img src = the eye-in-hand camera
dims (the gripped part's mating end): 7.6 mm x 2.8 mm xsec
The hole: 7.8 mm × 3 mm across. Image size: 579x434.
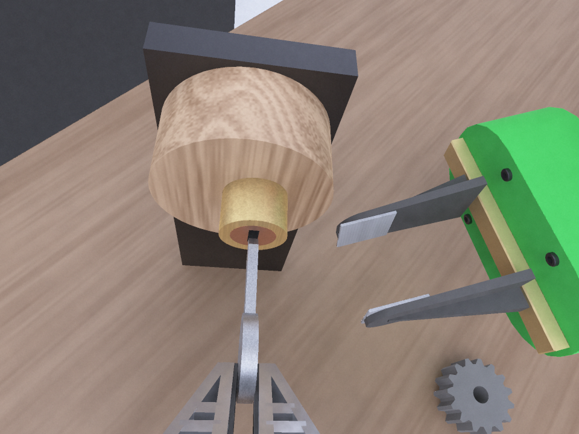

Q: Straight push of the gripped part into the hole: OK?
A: Yes. It's lined up and straight, so slide it straight in.
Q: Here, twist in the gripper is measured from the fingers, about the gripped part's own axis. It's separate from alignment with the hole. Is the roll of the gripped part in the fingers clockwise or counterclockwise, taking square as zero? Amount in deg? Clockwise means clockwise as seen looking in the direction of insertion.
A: clockwise, 3°
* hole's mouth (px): (253, 236)
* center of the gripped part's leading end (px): (253, 240)
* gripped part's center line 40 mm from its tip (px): (245, 387)
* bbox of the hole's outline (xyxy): [247, 229, 259, 242]
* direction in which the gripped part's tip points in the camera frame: [0.00, -0.88, 0.48]
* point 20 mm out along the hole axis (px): (249, 302)
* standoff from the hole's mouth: 1.2 mm
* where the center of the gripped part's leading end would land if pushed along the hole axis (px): (253, 236)
